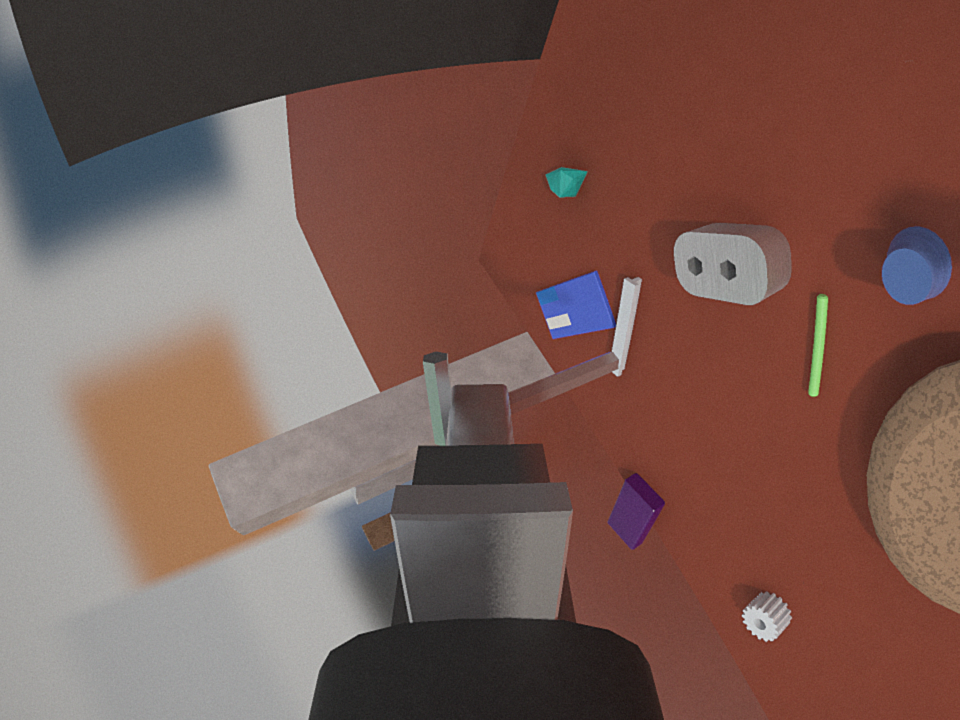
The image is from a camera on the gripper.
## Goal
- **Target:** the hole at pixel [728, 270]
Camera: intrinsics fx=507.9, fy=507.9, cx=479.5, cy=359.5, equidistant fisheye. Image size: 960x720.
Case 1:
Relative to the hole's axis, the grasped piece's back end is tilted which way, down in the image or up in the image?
up
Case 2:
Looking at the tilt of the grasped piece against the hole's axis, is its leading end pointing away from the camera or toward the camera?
away
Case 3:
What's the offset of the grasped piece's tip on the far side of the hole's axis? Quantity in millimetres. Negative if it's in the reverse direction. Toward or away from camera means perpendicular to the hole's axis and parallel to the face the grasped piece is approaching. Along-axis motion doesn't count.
43.2
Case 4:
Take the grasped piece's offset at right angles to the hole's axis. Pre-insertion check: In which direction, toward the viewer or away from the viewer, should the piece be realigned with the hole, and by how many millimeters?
Toward the viewer, 43.2 mm
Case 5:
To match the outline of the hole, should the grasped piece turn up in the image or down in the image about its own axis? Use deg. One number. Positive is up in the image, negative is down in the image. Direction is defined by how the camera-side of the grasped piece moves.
9.4
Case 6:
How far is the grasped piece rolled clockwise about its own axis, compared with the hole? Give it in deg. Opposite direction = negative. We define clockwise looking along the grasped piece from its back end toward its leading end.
9.4
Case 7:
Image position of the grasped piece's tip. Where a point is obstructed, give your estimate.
[613, 360]
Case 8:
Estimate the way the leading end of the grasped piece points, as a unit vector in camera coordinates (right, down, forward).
[0.85, -0.30, 0.43]
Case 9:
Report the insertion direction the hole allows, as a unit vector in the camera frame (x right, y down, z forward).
[0.85, -0.36, 0.39]
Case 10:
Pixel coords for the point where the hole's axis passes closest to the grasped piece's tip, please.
[661, 300]
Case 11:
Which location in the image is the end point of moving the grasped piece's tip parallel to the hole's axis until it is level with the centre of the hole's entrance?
[678, 327]
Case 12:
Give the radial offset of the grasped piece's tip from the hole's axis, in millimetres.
45.2
